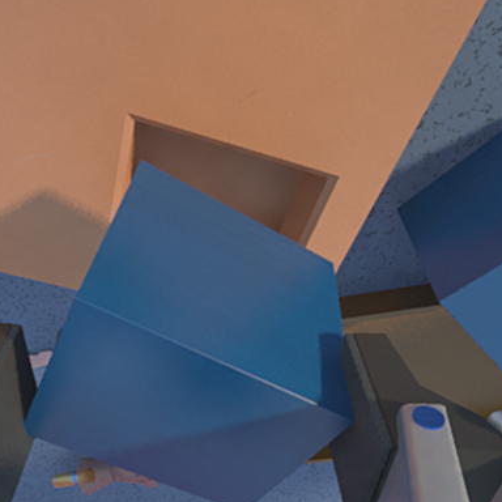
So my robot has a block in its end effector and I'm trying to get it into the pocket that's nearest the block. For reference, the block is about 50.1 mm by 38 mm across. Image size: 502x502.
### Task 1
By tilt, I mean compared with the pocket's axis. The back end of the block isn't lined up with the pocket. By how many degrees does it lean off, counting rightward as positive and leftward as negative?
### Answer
-4°
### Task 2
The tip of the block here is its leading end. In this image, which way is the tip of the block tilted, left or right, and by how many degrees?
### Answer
Right, 4 degrees
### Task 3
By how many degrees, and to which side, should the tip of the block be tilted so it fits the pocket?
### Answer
4° to the left
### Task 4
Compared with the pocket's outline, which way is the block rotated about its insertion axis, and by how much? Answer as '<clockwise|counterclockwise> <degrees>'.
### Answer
clockwise 12
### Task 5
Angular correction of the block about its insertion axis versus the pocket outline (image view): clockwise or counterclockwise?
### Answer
counterclockwise
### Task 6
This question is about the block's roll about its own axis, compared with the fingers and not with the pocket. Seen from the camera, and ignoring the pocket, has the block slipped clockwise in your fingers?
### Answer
Yes
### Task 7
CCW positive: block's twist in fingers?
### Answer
-26°
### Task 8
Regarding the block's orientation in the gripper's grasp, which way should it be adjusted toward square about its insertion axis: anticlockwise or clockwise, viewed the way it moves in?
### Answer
Anticlockwise
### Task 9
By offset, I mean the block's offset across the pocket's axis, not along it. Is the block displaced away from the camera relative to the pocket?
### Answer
Yes
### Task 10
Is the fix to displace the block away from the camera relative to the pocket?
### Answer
No
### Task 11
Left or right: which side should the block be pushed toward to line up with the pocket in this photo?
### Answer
right
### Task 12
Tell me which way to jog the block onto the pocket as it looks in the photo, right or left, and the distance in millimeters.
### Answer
Right, 1.2 millimeters
